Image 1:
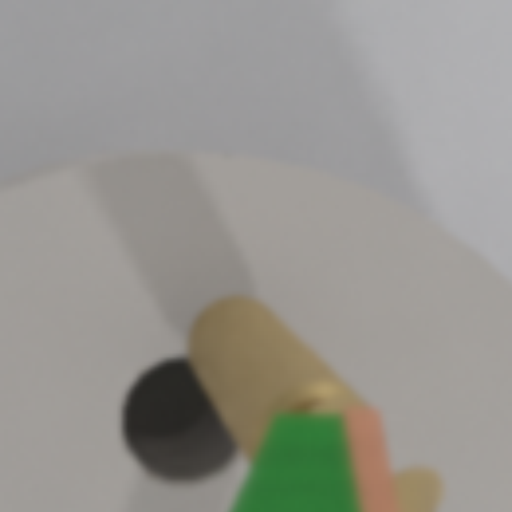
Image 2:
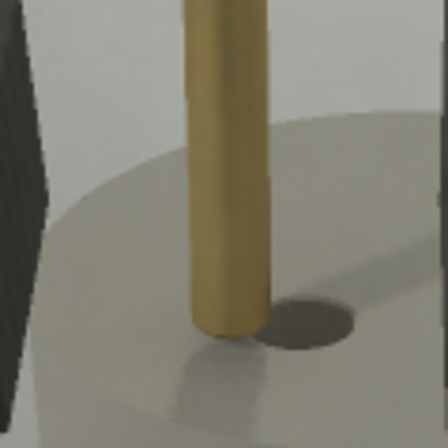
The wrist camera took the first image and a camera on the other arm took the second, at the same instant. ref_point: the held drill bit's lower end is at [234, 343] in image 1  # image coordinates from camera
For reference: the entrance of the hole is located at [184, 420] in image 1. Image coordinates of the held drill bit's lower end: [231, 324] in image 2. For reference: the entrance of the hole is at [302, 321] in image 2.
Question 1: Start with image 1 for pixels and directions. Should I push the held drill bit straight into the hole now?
No. Swing the held drill bit's back end 2° toward the top of the picture, pivoting on its leading end. Move the held drill bit 4.0 mm to the left and 6.9 mm toward the bottom of the picture. Then guide it straight in.
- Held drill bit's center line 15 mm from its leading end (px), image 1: [257, 372]
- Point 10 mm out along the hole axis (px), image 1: [197, 438]
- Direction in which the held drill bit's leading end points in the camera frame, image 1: [0.01, -0.28, 0.96]
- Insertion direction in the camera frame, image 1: [0.00, -0.24, 0.97]
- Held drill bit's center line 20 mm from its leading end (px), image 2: [228, 144]
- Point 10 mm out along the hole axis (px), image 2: [298, 236]
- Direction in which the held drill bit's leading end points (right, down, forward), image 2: [0.00, 0.95, 0.31]
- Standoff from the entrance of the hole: 1.8 mm
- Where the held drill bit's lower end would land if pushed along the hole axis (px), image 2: [232, 340]
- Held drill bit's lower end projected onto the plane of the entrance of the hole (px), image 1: [232, 340]
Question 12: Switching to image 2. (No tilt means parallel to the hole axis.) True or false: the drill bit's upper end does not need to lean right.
true
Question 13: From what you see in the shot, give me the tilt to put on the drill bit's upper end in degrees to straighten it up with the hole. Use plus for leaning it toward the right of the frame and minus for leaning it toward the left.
-2°
